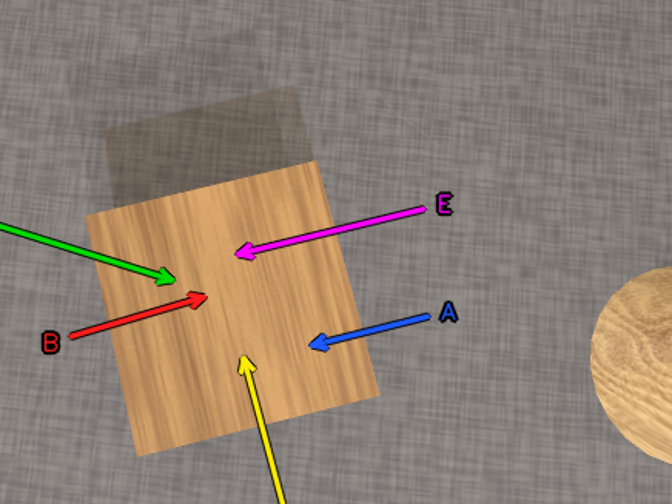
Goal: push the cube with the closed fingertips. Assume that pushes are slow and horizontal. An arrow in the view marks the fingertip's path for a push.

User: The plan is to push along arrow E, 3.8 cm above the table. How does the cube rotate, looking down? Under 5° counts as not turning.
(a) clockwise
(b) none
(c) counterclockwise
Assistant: c
